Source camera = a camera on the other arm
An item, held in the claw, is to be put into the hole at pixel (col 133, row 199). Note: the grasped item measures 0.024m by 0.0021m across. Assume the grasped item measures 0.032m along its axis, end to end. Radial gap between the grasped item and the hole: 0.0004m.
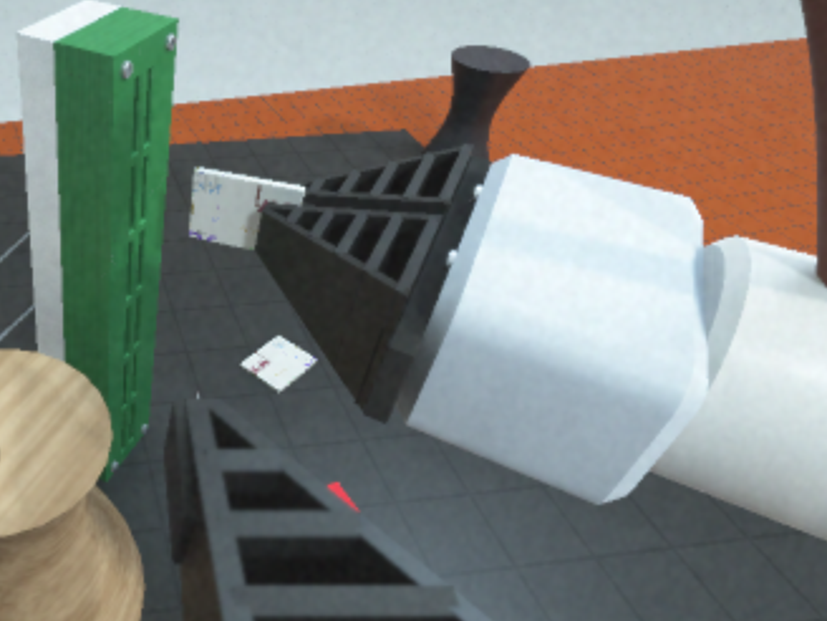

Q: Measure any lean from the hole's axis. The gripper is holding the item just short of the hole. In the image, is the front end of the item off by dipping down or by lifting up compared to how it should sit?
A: down
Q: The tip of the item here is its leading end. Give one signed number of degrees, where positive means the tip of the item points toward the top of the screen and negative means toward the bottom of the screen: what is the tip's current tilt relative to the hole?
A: -7
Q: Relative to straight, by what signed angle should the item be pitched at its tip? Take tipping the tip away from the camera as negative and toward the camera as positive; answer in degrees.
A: -9°
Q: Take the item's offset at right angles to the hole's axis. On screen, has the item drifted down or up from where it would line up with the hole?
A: Up
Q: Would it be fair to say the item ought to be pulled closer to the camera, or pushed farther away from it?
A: pushed
